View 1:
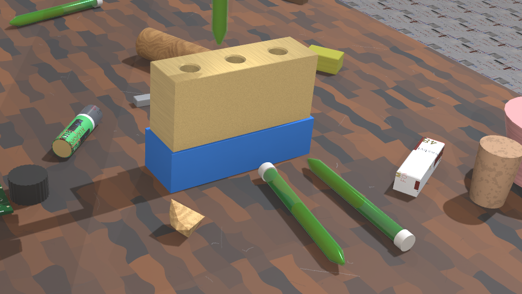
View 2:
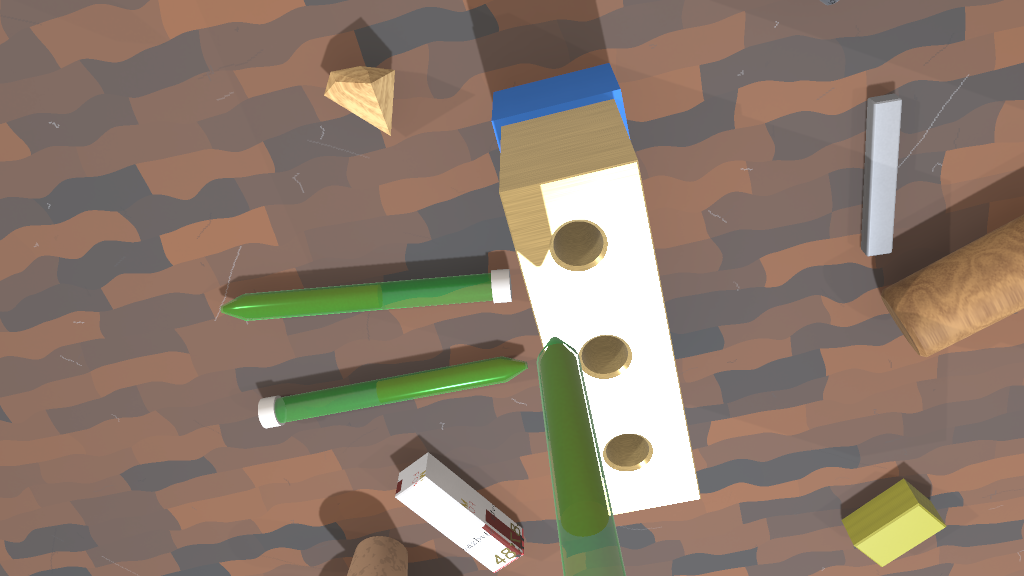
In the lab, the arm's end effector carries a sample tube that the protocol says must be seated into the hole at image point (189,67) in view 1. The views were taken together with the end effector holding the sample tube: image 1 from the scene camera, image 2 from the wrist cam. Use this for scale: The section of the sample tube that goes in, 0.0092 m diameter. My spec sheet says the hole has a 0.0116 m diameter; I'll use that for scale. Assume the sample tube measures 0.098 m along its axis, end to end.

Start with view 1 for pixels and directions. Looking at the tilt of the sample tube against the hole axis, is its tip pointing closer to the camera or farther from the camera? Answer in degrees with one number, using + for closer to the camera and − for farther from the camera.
2
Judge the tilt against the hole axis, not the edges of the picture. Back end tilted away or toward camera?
away
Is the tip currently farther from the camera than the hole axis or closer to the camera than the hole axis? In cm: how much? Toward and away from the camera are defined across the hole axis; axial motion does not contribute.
0.11 cm closer
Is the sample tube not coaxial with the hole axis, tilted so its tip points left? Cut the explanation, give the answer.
no
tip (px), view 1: (219, 44)
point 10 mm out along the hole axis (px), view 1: (190, 51)
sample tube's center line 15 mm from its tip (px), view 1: (219, 19)
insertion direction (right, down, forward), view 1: [-0.09, 0.86, 0.51]
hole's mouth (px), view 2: (578, 245)
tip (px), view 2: (554, 341)
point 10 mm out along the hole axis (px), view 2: (582, 266)
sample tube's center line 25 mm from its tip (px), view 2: (566, 409)
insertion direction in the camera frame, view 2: [0.00, -0.49, 0.87]
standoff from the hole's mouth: 1.61 cm
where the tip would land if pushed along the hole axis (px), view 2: (551, 304)
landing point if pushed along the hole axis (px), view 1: (217, 70)
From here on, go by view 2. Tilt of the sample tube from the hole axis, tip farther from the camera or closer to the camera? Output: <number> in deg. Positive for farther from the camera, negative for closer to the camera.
1
